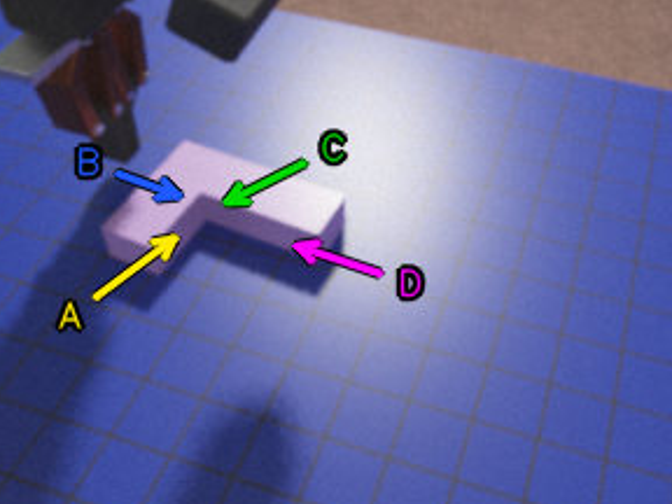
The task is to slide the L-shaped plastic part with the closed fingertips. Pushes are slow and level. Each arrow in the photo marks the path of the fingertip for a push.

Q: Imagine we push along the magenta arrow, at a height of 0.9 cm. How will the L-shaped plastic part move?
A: It slides along with almost no turn.
